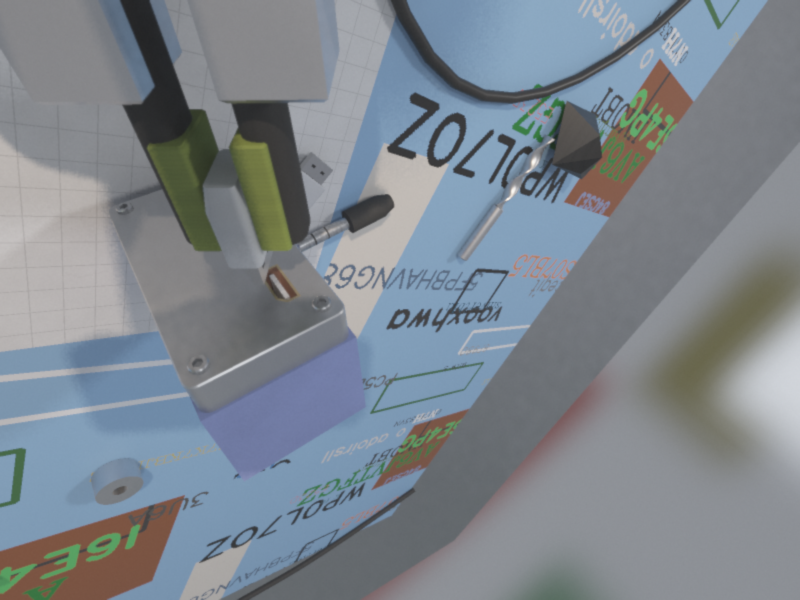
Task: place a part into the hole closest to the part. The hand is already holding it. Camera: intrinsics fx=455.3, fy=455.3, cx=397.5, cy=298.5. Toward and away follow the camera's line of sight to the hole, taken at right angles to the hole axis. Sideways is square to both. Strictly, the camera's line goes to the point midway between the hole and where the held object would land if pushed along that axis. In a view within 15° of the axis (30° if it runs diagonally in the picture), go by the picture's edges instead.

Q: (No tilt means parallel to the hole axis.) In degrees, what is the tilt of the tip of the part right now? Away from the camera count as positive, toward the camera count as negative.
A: +2°
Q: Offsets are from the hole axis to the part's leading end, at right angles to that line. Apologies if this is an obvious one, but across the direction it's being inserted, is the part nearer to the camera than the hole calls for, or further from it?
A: further
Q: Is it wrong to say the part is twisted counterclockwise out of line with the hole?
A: Yes
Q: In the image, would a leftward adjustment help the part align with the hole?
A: No
